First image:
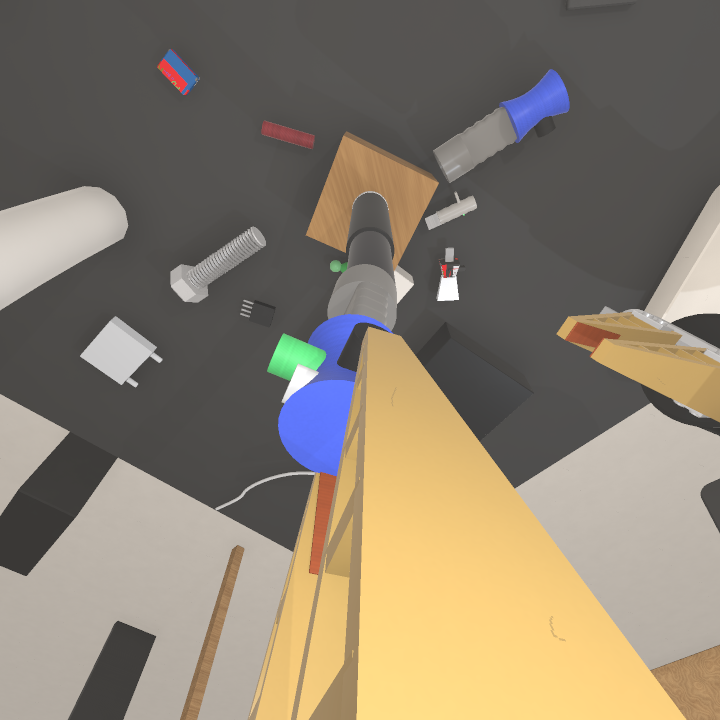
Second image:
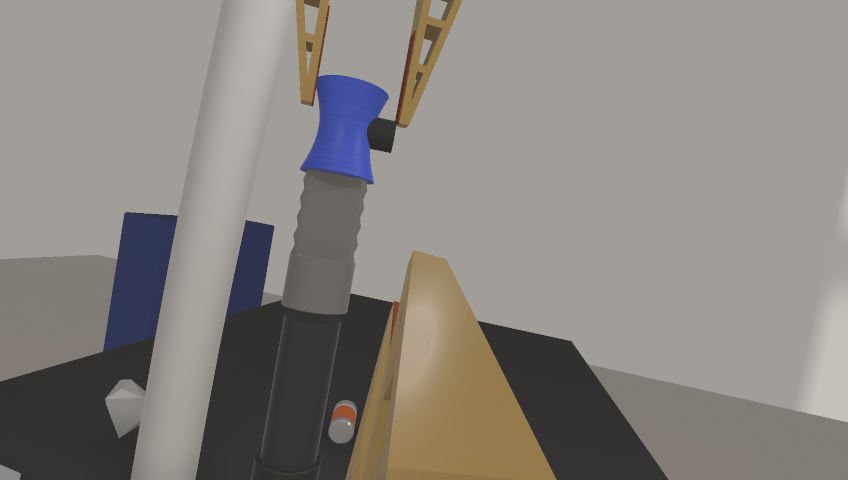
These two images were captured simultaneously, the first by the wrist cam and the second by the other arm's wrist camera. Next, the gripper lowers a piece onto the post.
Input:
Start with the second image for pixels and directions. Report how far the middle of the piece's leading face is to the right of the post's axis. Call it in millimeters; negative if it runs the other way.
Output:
0

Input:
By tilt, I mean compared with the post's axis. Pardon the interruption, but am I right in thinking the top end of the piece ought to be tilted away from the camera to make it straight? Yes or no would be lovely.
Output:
No

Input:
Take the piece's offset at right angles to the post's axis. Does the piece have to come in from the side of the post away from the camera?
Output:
Yes

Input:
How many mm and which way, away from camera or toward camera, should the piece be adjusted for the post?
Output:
2 mm toward the camera.
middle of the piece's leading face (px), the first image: [365, 294]
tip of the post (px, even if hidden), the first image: [370, 292]
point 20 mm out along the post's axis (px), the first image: [370, 311]
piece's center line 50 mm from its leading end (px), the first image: [355, 348]
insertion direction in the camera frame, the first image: [0.02, -0.52, 0.85]
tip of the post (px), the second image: [313, 317]
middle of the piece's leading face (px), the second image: [314, 307]
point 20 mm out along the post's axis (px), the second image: [321, 270]
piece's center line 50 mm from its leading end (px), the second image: [334, 191]
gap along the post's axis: 3 mm
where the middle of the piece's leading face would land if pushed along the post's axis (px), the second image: [313, 315]
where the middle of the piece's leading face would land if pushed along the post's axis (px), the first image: [365, 291]
